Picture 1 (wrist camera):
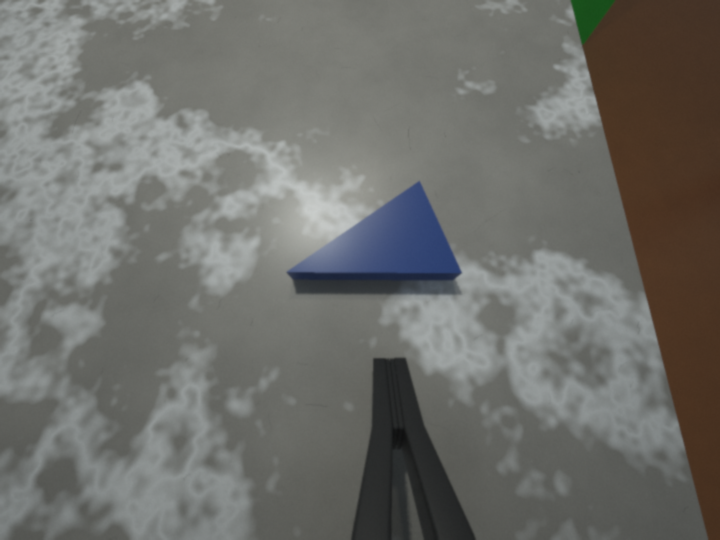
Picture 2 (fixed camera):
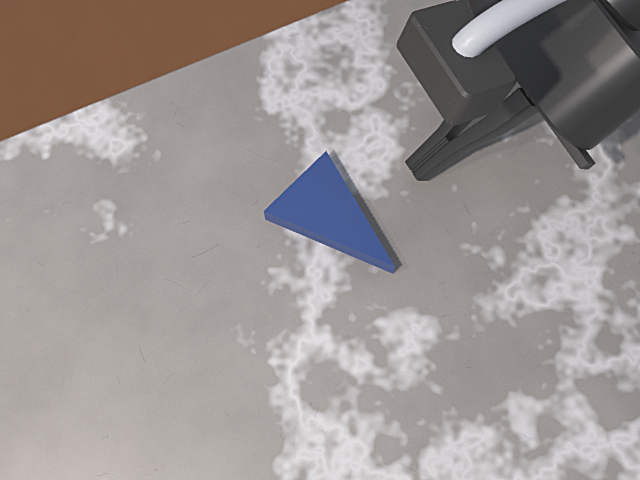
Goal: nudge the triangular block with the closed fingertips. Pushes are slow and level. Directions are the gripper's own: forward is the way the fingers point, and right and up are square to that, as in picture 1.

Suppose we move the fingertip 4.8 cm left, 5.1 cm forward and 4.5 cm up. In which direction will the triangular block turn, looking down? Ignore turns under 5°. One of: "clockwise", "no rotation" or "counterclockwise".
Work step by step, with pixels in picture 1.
The push goes from [388, 368] to [293, 234].
In picture 1, it goes mostly up.
The center of mass is at [388, 244].
The push's line passes left of the center of mass.
Pushing up, left of the center of mass, turns it clockwise.
Answer: clockwise

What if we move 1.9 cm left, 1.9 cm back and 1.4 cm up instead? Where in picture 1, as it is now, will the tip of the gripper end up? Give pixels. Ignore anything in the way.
[345, 385]
